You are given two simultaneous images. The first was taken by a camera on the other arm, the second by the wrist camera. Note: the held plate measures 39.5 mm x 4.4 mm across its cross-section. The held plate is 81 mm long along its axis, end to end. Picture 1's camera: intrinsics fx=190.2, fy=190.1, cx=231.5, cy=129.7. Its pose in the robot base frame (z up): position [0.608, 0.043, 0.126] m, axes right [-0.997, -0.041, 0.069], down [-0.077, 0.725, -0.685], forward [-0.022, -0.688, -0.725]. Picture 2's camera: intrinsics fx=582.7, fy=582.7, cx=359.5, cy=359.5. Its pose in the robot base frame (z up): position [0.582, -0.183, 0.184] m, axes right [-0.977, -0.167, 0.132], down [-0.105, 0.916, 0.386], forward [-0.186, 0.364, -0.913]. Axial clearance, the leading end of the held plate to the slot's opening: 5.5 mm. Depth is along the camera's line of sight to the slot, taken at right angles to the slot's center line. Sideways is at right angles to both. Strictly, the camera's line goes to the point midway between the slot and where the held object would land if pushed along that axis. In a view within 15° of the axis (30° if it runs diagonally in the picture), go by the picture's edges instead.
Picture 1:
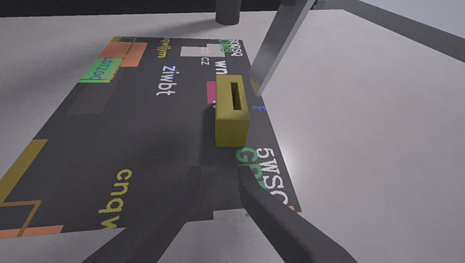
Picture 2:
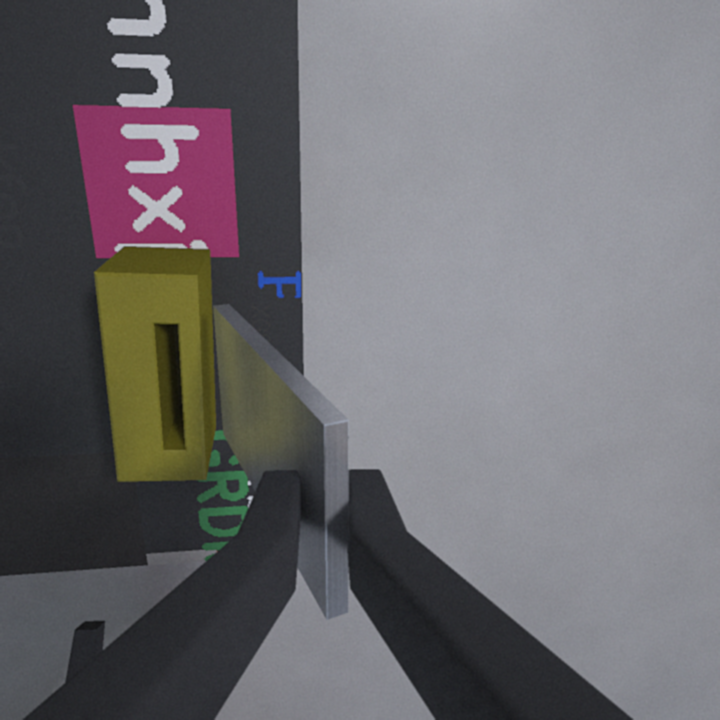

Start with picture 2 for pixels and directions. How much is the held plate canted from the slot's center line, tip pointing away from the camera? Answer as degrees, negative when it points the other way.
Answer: 9
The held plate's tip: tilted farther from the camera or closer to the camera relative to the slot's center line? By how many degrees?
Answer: farther, 9 degrees
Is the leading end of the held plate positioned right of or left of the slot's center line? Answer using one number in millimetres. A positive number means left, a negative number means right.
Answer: -13.7
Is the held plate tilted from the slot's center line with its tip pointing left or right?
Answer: left
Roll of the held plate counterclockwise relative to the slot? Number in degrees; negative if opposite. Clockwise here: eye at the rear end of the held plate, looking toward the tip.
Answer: 2
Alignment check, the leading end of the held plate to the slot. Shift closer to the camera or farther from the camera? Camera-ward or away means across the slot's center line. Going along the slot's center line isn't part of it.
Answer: farther
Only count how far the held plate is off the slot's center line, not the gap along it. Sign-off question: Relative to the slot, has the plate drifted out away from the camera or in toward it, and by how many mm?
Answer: In toward the camera, 13.3 mm
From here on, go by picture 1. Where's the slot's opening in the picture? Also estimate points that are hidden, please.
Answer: (235,94)
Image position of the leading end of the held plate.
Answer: (253,84)
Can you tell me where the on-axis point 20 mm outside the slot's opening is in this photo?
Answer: (237,75)
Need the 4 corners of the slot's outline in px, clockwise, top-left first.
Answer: (230,82), (237,82), (241,109), (233,109)
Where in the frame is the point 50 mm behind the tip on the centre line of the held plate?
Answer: (281,30)
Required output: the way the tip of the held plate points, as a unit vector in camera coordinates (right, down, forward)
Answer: [-0.37, 0.69, 0.62]
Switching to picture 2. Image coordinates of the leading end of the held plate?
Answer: (225,371)
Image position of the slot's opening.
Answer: (170,390)
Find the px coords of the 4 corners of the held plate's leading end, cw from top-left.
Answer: (212,305), (228,303), (237,431), (223,434)
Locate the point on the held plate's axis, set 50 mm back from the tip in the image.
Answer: (280,447)
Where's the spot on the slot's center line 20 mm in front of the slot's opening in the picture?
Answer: (157,423)
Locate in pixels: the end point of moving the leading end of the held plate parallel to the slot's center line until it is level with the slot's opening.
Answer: (227,363)
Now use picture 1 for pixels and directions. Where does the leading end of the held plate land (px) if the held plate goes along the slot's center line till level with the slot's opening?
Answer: (252,89)
